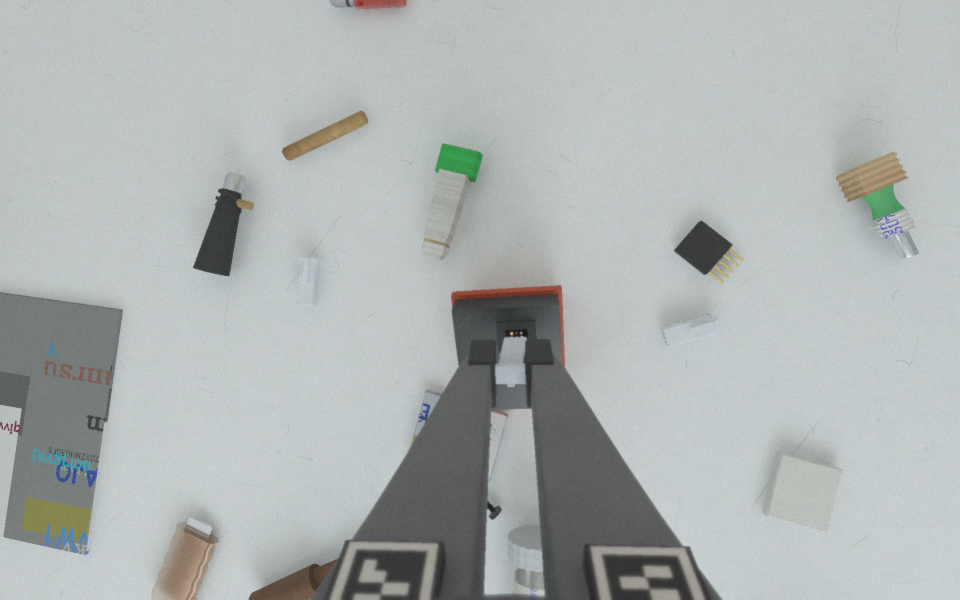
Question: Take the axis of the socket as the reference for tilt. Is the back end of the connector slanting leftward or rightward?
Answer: It slants leftward.
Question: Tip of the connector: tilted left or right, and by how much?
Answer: Right by 3°
